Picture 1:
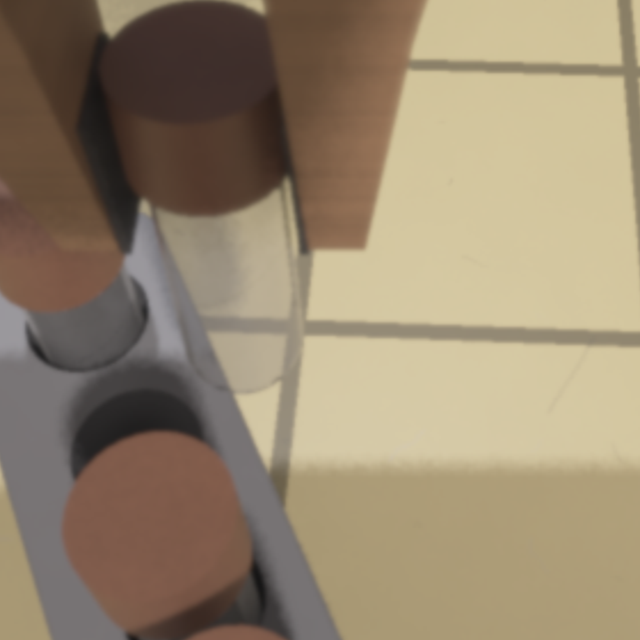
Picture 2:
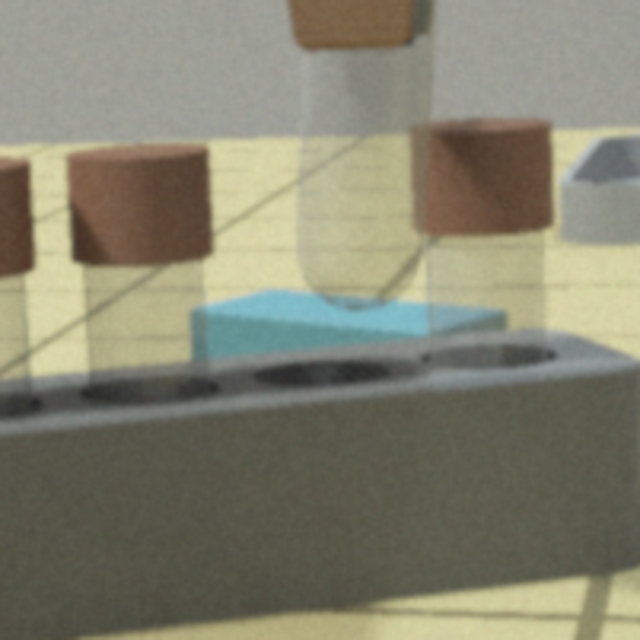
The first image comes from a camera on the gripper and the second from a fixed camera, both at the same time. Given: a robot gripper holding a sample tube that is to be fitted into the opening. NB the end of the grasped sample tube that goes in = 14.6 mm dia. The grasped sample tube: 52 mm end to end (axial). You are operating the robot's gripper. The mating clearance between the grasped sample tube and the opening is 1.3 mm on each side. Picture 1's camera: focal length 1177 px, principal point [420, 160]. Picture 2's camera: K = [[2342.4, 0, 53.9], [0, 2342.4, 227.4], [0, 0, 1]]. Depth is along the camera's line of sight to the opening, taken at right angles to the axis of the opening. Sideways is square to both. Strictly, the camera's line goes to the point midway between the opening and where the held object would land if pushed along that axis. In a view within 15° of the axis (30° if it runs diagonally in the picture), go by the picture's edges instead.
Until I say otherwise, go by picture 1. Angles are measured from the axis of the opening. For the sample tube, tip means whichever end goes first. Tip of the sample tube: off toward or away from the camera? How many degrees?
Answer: Toward, 5°

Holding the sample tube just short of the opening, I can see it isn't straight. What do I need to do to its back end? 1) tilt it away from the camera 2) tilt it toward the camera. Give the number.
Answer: 2

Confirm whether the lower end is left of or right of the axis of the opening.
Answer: right

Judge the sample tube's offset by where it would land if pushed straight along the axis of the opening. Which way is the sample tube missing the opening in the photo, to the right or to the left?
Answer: It's missing it to the right.

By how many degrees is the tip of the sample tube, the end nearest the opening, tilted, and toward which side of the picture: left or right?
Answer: 3° to the left

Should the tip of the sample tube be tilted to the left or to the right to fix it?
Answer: The tip should be tilted to the right.
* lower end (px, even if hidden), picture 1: [249, 365]
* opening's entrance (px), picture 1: [136, 449]
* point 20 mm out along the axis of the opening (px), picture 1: [104, 378]
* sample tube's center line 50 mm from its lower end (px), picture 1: [197, 76]
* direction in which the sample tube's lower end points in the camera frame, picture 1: [-0.01, 0.68, 0.73]
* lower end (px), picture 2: [355, 308]
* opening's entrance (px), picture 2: [321, 373]
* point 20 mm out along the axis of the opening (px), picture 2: [314, 213]
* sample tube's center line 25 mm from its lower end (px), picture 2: [367, 93]
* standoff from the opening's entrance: 10.7 mm
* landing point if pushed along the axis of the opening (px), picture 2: [358, 399]
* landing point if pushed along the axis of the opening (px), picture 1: [258, 403]

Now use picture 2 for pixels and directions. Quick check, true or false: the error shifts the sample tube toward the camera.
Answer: True
